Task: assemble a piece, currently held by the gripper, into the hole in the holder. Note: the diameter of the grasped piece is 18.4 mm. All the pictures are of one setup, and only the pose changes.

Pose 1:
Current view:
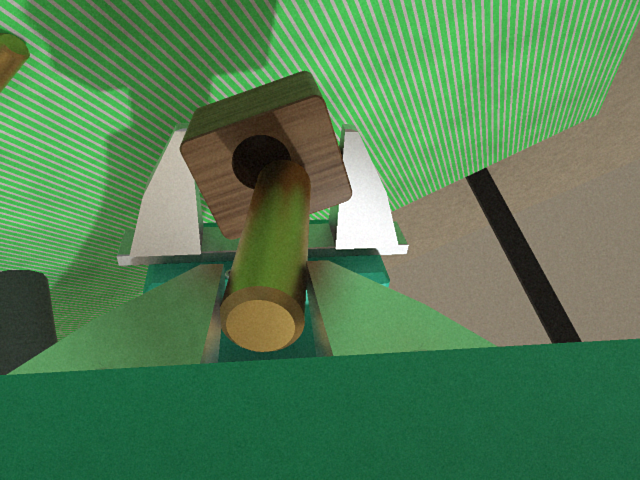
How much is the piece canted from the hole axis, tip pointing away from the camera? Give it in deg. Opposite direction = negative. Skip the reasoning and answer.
0

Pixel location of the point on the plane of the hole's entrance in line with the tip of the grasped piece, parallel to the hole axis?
(284, 181)

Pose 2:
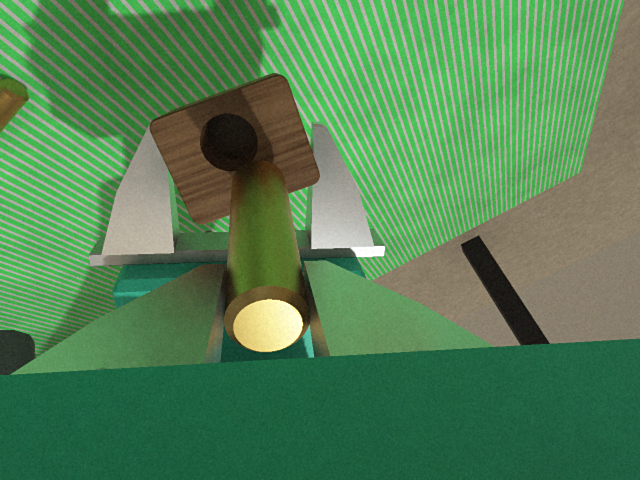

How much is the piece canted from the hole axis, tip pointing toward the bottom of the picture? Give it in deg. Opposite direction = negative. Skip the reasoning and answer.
-11

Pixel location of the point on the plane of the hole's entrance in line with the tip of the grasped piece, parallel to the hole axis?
(259, 177)

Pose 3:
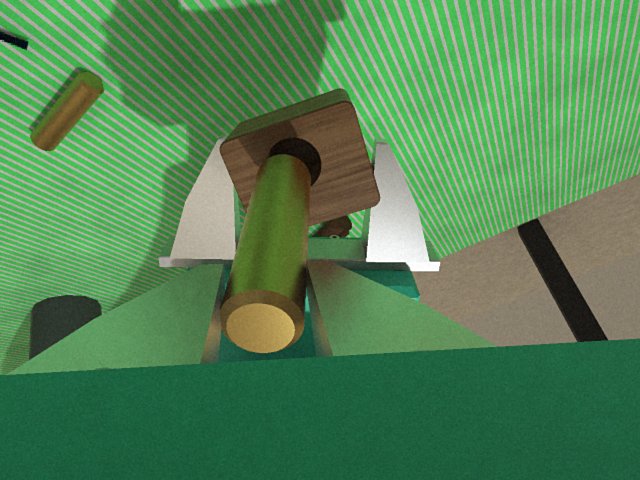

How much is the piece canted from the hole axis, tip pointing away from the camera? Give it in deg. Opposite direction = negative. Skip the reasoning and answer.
-9

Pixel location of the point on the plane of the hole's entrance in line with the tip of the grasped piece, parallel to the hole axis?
(285, 169)

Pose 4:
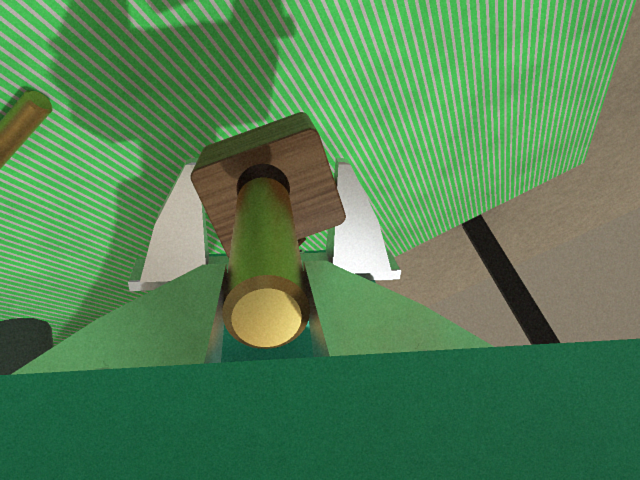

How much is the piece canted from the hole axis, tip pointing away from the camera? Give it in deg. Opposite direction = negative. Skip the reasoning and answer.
0

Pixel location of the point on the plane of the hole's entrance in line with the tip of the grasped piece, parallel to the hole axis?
(263, 189)

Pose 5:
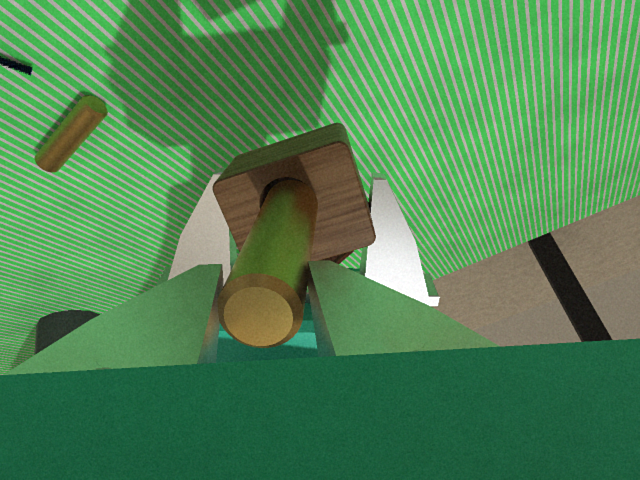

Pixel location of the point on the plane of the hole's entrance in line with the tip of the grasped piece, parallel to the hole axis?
(292, 203)
